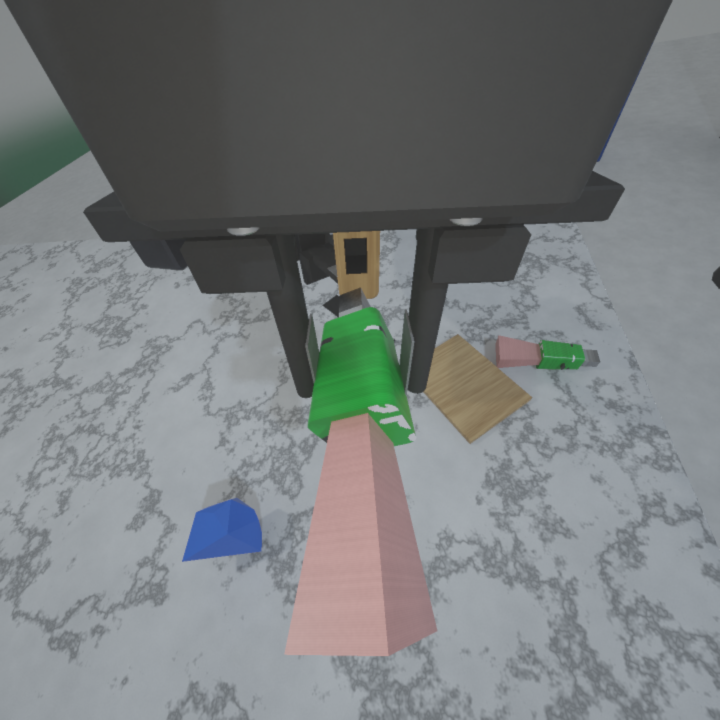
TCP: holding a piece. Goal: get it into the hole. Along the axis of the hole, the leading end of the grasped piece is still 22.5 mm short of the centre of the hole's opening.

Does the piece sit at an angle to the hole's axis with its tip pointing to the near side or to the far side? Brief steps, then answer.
If it were straight, the piece would be seen about 38° from end-on
It's seen about 40° from end-on
Its back end leans 40 - 38 = 2° to the far side, so its tip points to the near side
Final answer: Near side
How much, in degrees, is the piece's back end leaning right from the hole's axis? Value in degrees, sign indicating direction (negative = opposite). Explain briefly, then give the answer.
Tip at (358, 304)
50 mm back along its center line: (363, 415)
If it were straight, that would be at (362, 411)
The difference has a component of 0.8 px right
At about 3.4 px/mm, that's 0.8 / 3.4 = 0.2 mm
Its back end leans asin(0.2 / 50) = 0° that way
Final answer: 0
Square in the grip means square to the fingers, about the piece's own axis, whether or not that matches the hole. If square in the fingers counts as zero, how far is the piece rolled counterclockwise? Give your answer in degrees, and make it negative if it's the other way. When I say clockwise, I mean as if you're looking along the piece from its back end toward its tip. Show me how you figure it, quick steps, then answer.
Across its tip, its midline runs from (348, 308) to (368, 301)
Square in the fingers, that would run from (347, 305) to (368, 304)
So it's rolled about 21° counterclockwise
Final answer: 21
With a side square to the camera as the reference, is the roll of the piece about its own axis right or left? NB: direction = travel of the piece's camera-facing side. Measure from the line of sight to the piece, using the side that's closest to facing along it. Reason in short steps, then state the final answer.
Across its tip, its midline runs from (348, 308) to (368, 301)
Square to the camera, that would run from (347, 305) to (368, 304)
So it's rolled about 21° left
Final answer: Left
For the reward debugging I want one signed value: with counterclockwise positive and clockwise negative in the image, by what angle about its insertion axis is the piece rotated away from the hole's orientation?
21°
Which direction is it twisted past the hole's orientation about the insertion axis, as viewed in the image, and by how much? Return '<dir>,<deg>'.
counterclockwise,21
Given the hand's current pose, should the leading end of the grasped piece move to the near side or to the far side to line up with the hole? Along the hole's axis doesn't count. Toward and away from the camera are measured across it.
Near side
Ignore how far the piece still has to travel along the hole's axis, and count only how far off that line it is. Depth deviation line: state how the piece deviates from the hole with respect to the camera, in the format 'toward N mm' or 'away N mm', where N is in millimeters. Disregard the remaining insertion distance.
away 8.6 mm
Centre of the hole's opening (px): (356, 256)
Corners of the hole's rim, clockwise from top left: (343, 238), (367, 237), (367, 273), (346, 274)
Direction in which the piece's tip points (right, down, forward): [-0.04, -0.78, 0.63]
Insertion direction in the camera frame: [-0.03, -0.75, 0.67]
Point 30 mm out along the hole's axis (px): (357, 298)
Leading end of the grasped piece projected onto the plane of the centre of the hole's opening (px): (356, 274)
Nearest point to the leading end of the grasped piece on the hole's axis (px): (357, 286)
